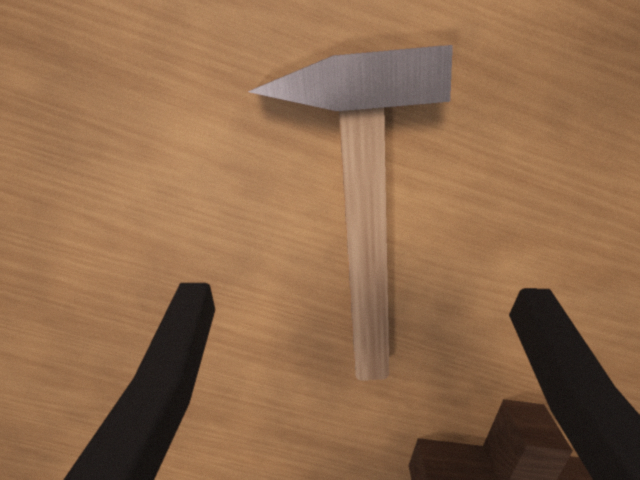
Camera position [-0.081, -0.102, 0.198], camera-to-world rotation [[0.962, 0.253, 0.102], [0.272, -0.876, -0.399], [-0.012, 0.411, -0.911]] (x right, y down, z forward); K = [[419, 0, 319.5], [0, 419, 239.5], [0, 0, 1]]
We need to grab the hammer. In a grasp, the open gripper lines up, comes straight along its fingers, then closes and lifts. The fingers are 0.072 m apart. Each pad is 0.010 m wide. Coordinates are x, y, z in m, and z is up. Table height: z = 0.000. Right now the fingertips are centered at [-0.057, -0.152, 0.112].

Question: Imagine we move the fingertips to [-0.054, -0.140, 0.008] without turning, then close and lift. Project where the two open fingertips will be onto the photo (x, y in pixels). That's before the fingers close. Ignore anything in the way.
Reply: [280, 154] and [439, 157]

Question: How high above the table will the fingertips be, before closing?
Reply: 0.008 m

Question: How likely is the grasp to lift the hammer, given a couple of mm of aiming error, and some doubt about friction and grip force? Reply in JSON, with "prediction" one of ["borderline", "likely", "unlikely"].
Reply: {"prediction": "likely"}
